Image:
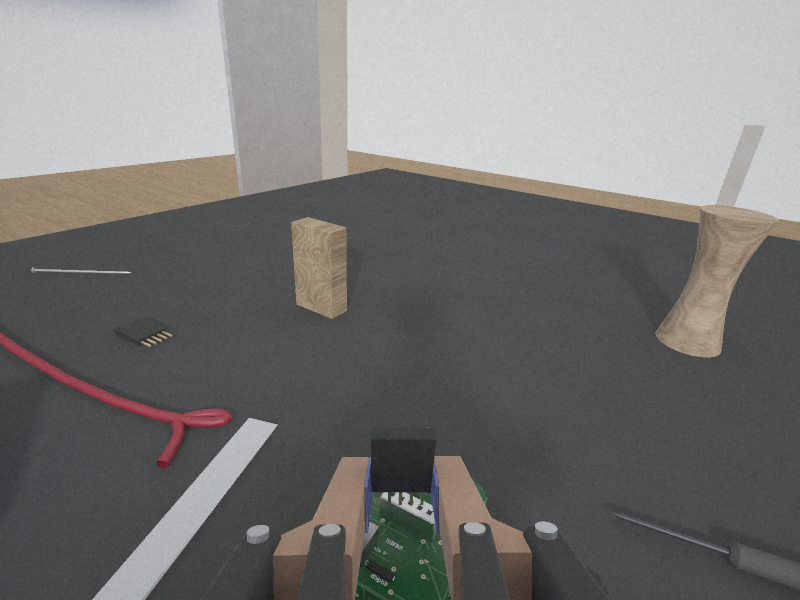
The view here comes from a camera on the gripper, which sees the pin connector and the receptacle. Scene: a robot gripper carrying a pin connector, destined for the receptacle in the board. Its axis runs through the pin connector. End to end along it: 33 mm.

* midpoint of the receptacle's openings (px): x=410, y=502
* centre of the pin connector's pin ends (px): x=400, y=503
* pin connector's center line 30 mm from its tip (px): x=403, y=440
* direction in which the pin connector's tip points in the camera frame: [-0.03, 0.85, 0.52]
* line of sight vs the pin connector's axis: 34°
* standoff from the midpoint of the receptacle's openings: 3.3 mm
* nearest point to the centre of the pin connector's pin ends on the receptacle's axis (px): x=411, y=495
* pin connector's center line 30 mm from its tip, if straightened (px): x=405, y=433
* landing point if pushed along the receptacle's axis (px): x=399, y=510
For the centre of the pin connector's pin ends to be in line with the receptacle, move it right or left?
right
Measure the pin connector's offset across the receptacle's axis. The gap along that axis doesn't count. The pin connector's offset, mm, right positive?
-3.4 mm
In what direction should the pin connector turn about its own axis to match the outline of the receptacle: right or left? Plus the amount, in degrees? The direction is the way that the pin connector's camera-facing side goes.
left, 29°
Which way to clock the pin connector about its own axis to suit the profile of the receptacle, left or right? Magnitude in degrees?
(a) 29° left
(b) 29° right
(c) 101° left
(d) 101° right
a
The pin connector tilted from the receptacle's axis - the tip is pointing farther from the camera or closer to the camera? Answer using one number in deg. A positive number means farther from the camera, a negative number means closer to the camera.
5
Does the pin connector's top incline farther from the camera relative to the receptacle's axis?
no
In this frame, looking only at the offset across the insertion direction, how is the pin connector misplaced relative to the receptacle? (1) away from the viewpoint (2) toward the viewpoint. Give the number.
2
